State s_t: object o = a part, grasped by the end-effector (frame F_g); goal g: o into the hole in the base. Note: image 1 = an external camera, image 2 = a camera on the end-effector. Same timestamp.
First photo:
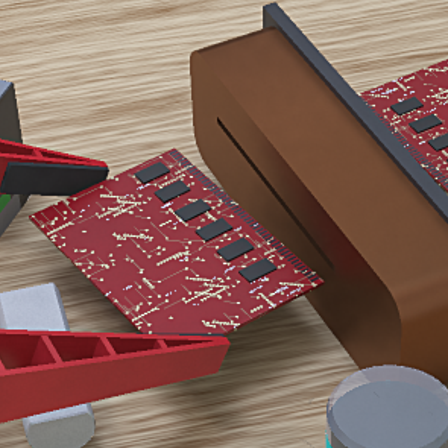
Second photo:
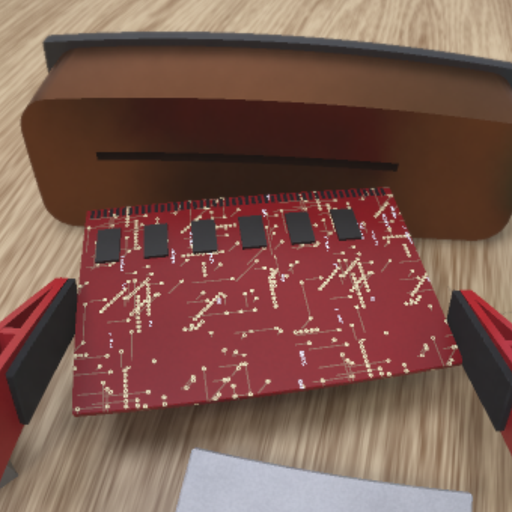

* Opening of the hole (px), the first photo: (273, 191)
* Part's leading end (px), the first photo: (246, 213)
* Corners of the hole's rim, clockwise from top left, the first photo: (218, 117), (333, 265), (333, 272), (218, 124)
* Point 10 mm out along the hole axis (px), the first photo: (249, 199)
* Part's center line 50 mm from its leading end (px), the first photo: (136, 267)
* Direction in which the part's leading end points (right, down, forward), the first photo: [0.82, -0.45, 0.35]
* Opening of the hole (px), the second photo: (245, 158)
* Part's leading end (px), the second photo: (240, 198)
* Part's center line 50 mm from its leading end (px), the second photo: (263, 332)
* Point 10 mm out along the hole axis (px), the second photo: (243, 179)
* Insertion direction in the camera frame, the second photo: [-0.09, -0.77, 0.64]
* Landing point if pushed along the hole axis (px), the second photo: (243, 175)
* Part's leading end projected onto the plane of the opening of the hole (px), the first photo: (272, 204)

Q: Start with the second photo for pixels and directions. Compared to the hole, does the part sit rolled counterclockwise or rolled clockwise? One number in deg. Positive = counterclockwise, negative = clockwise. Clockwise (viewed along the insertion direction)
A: 0

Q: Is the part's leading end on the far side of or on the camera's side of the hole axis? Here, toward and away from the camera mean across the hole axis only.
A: Far side

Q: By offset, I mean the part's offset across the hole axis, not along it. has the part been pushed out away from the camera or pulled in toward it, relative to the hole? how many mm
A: pushed out away from the camera, 6.8 mm

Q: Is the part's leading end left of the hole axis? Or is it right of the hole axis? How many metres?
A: Left, 0.0002 m

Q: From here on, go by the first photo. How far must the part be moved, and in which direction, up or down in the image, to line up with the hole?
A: 4.5 mm up

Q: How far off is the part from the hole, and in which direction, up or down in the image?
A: 4.5 mm down
